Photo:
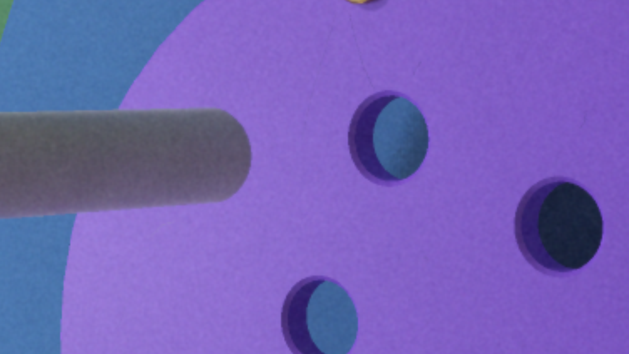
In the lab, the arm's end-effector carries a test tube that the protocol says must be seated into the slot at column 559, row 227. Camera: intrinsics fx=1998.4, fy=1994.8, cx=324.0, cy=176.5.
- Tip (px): (219,154)
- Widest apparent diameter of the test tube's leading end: 85 px
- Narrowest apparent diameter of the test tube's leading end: 62 px
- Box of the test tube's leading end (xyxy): [188, 112, 251, 197]
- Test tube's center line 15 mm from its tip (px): (114,160)
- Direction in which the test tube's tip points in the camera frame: [0.64, -0.04, 0.77]
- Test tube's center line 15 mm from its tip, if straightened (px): (127,158)
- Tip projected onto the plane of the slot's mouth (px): (423,147)
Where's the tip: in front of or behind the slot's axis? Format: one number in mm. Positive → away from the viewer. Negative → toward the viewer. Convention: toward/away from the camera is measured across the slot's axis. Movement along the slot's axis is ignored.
17.3
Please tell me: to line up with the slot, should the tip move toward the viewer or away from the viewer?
Toward
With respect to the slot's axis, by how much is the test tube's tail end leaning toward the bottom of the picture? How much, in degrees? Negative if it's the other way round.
0
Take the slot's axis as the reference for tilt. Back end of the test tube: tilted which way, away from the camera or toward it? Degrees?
Away from the camera, 7°
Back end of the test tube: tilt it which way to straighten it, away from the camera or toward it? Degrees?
Toward the camera, 7°
